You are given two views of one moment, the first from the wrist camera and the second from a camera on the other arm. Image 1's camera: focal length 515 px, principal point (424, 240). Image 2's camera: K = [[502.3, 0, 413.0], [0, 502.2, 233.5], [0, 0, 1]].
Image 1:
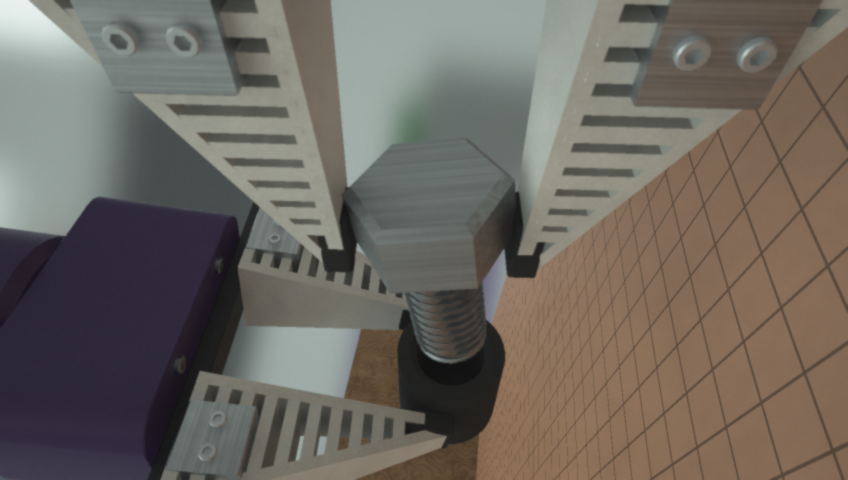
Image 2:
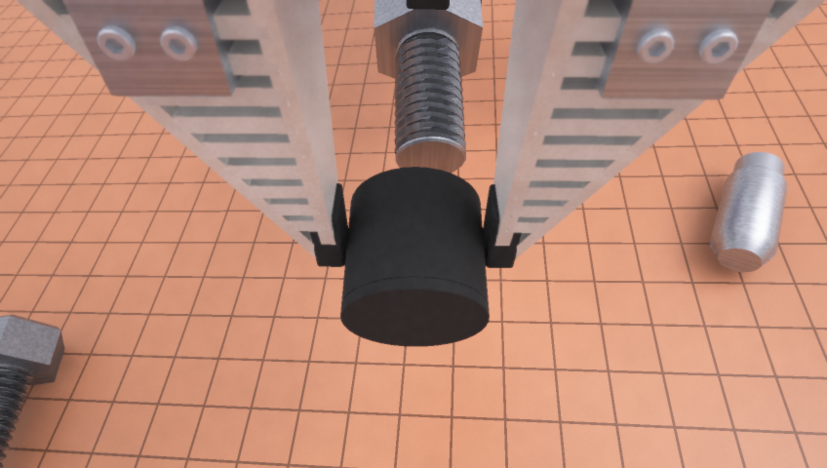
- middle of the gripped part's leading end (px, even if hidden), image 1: (451, 333)
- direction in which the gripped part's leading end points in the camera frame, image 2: [0.01, 0.91, -0.41]
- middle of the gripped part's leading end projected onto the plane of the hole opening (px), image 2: (431, 207)
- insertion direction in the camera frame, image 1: [-0.01, 0.68, 0.73]
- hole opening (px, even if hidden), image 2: (415, 208)

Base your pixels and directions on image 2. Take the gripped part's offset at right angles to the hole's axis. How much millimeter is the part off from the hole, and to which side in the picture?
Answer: 4 mm to the right

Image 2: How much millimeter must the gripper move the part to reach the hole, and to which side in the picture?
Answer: 4 mm to the left
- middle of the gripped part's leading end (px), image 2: (430, 160)
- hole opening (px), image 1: (451, 350)
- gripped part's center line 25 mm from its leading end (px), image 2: (428, 87)

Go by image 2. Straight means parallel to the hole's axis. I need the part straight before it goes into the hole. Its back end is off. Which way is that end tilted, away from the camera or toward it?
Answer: Toward the camera.

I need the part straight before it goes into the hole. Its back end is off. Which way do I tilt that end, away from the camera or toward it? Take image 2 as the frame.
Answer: Away from the camera.
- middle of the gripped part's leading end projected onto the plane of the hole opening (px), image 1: (449, 362)

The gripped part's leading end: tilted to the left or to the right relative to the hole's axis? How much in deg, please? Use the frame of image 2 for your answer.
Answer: 1 degree right
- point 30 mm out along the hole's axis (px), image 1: (456, 290)
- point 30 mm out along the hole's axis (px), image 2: (416, 123)
